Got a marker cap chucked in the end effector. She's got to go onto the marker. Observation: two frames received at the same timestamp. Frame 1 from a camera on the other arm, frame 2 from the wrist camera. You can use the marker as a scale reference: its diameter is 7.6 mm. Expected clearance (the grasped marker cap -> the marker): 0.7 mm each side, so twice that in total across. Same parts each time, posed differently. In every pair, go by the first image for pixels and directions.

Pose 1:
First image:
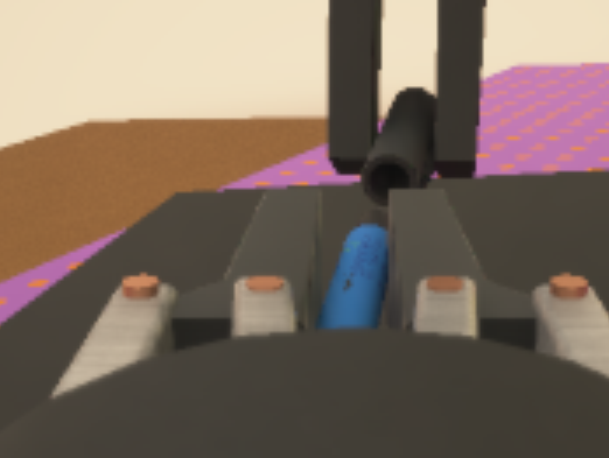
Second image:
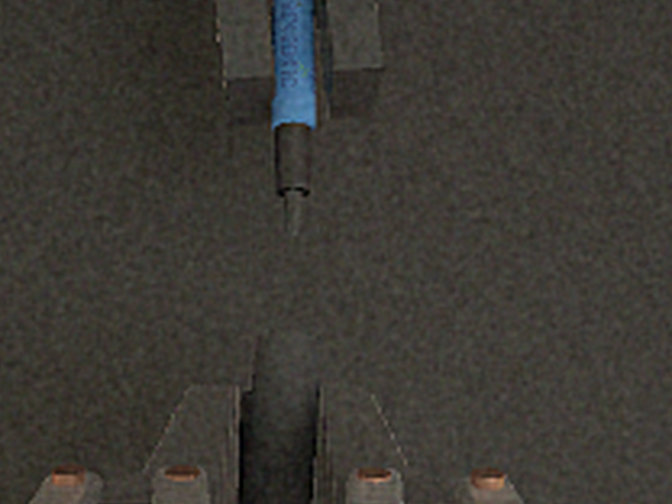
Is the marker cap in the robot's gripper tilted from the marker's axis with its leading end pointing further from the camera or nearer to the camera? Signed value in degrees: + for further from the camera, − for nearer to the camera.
10

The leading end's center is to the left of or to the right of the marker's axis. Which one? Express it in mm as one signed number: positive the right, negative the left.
0

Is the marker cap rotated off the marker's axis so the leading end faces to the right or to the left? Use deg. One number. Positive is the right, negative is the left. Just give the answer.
-2

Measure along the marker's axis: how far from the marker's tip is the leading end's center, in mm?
21 mm

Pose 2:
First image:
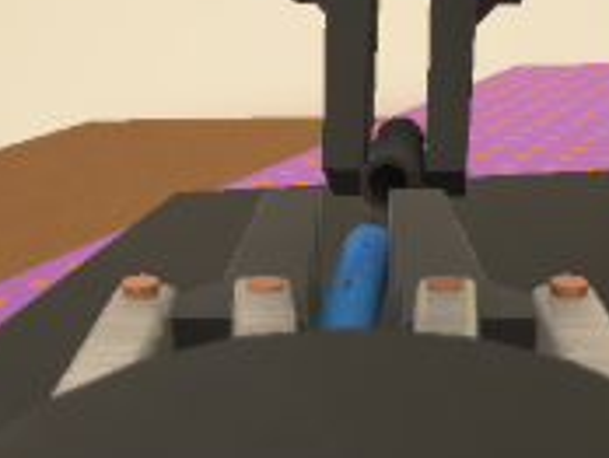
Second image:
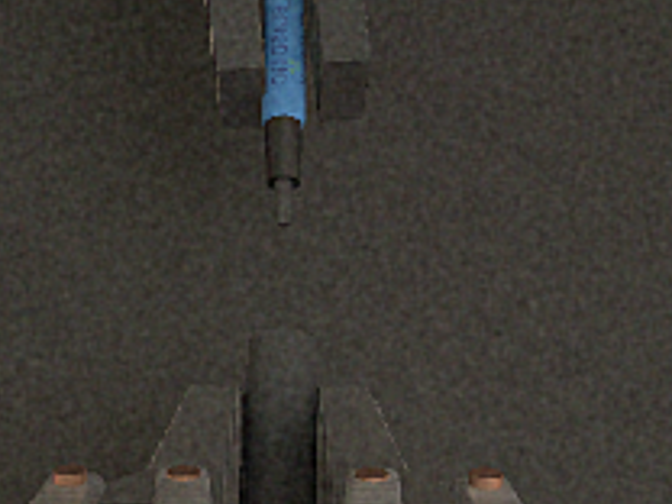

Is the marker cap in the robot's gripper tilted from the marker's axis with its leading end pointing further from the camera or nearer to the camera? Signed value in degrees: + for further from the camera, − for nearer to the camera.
0

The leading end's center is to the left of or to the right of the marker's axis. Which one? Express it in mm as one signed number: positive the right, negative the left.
0

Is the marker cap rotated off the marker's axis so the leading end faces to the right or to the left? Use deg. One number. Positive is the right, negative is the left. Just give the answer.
0

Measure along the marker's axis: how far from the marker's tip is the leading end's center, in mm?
24 mm

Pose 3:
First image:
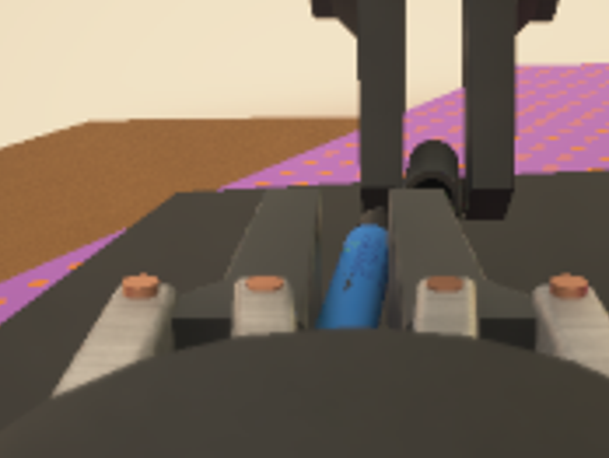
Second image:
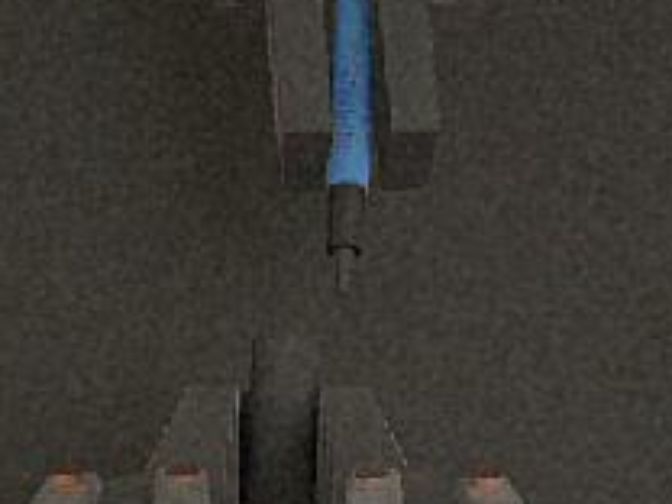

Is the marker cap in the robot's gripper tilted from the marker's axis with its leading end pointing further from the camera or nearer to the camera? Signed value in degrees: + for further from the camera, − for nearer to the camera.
-4

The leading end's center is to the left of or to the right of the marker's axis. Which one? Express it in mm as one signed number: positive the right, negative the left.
10

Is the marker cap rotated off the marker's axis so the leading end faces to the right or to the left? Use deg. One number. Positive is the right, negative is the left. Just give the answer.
0

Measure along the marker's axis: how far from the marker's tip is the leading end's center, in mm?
10 mm

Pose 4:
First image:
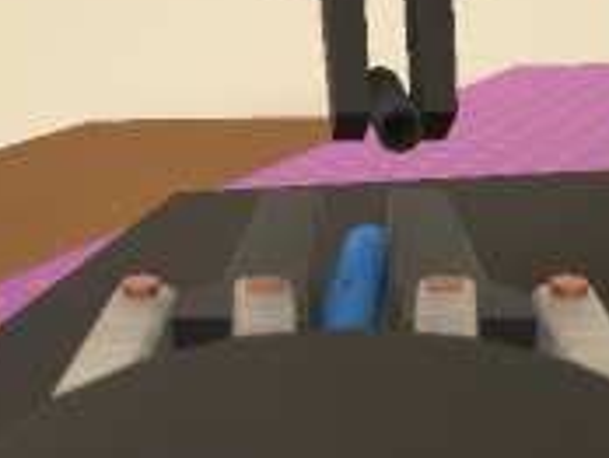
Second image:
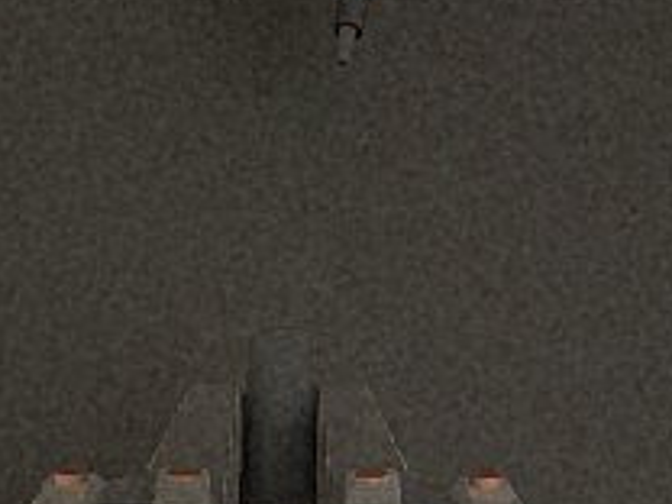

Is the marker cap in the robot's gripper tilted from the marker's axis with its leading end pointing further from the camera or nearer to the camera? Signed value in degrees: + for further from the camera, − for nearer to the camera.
2

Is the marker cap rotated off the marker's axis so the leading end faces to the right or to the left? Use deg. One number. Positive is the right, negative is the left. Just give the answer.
12

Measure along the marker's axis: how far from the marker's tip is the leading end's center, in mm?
68 mm

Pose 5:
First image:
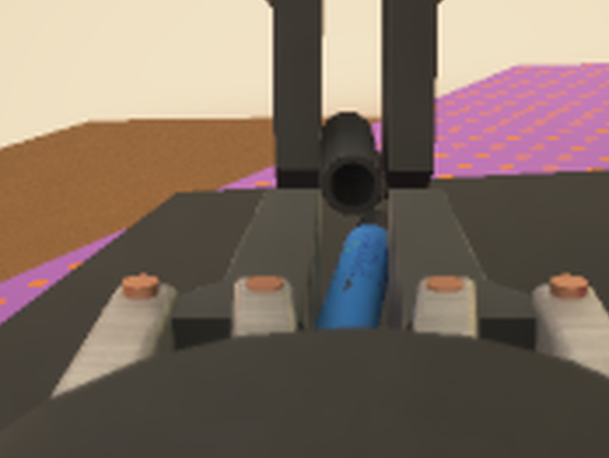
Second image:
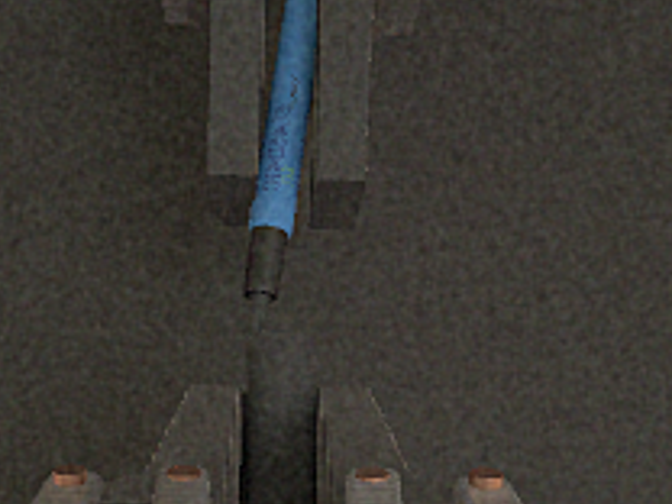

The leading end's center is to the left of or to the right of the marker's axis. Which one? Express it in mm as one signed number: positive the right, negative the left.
-7

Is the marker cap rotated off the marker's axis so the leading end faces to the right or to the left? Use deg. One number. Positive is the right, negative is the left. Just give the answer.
7

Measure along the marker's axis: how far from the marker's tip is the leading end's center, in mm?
1 mm
